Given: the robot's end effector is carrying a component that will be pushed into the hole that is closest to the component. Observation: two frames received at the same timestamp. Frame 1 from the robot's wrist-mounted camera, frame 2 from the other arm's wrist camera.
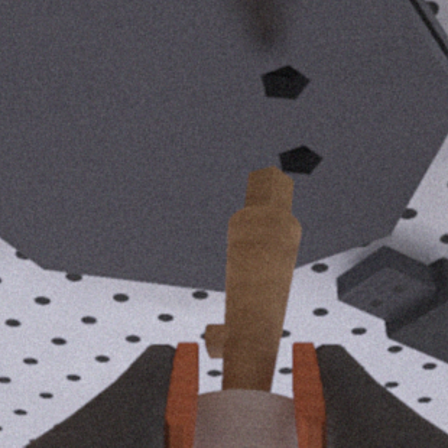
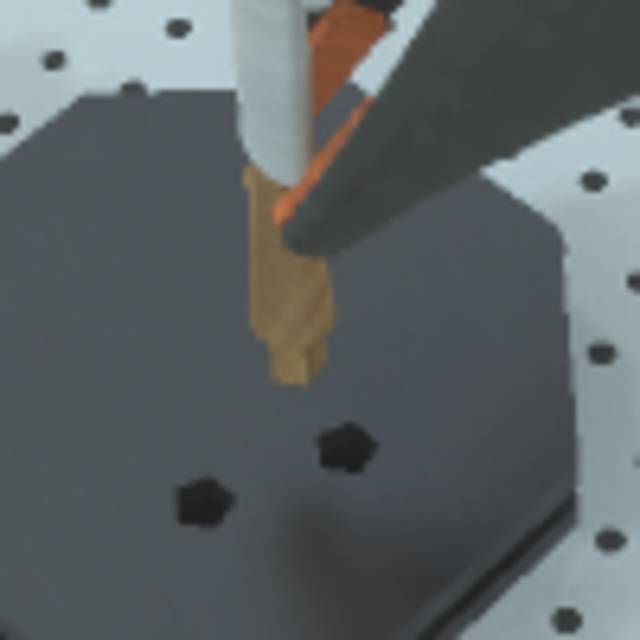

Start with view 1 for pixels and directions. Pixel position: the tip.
[270, 180]

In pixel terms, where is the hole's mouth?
[284, 83]

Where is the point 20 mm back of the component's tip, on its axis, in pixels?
[252, 335]

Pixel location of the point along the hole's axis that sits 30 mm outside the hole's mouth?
[293, 302]

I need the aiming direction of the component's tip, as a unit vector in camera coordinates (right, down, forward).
[0.11, -0.70, 0.71]

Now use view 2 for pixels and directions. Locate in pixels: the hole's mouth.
[346, 448]

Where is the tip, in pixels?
[296, 366]

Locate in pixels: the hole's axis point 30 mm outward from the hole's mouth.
[332, 247]

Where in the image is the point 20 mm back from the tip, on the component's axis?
[283, 208]

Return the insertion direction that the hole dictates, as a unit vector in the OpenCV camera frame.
[-0.03, 0.65, 0.76]

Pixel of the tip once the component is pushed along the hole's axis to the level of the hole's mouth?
[302, 441]

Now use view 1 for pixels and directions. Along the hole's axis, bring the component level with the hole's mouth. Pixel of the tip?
[268, 105]

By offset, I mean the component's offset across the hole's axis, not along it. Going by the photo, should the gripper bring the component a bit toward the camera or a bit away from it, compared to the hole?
A bit toward the camera, 3.6 mm.

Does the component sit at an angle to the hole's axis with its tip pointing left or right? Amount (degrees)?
6 degrees right

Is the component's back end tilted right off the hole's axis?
no

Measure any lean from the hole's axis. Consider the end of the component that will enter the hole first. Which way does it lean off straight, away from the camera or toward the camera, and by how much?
Away from the camera, 2°

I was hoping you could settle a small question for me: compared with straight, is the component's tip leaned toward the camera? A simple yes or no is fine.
No

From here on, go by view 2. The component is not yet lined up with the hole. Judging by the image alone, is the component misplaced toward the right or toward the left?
Toward the left
